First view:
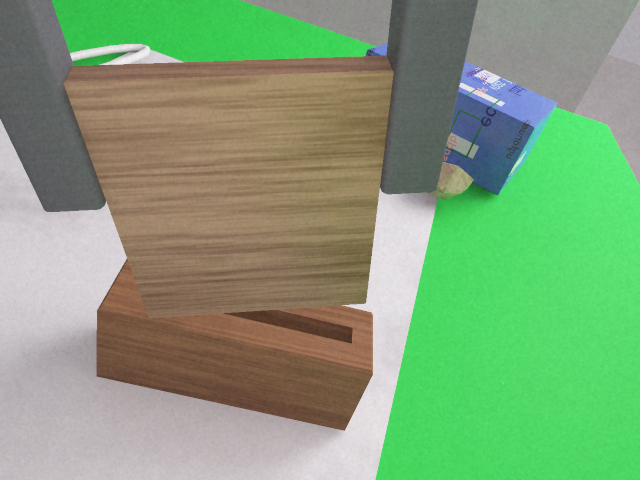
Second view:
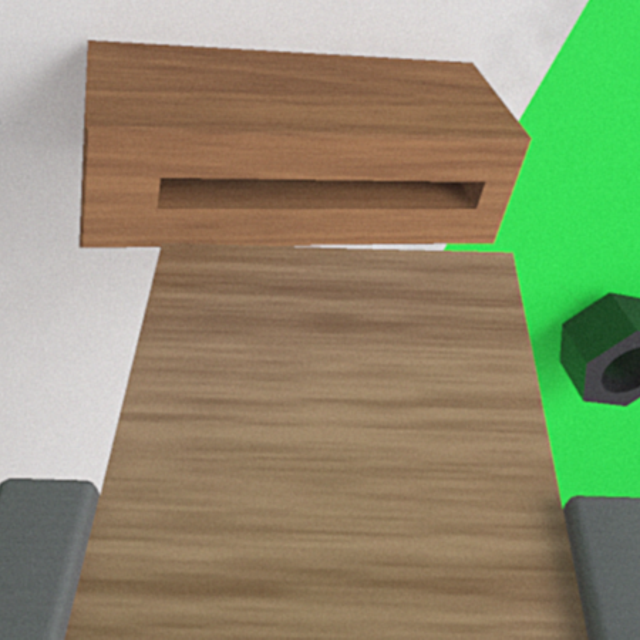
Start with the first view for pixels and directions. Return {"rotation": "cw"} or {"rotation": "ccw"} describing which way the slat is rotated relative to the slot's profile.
{"rotation": "ccw"}

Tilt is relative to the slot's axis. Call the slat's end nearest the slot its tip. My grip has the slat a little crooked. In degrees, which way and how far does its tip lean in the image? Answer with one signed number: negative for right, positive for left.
-13°

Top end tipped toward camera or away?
toward

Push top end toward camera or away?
away

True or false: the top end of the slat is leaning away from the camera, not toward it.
False

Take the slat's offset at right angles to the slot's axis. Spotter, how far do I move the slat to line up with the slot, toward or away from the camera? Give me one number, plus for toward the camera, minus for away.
-5 mm
